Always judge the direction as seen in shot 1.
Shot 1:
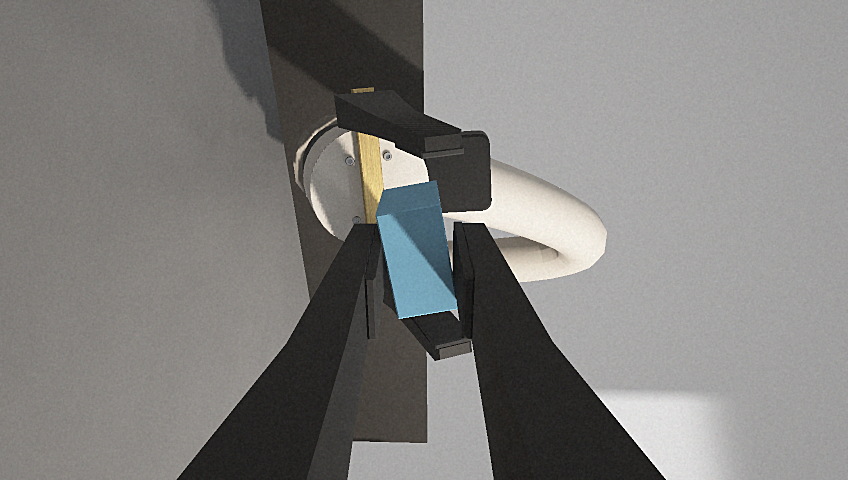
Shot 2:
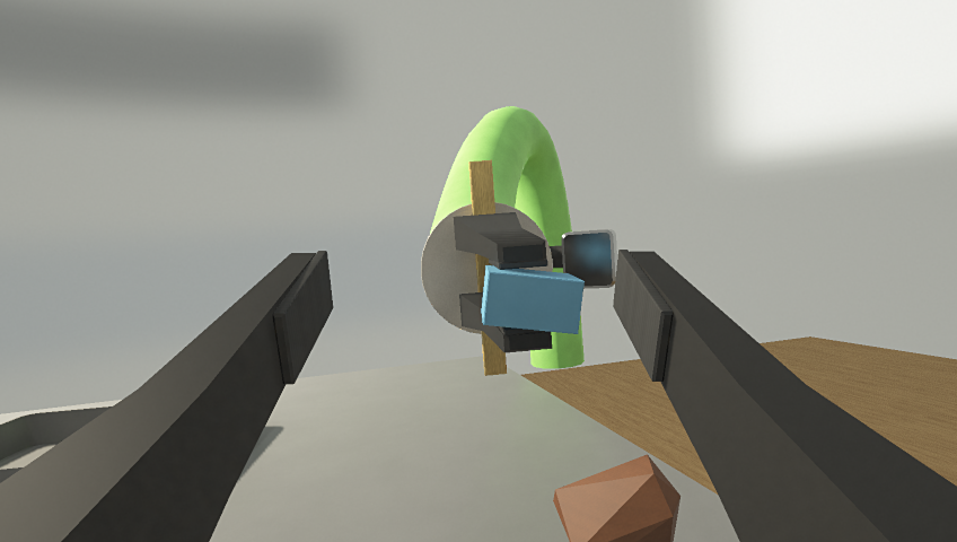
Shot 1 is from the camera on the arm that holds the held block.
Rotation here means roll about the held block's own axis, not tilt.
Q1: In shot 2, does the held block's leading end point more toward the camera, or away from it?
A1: Toward
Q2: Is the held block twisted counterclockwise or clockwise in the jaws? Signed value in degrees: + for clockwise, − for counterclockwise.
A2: -10
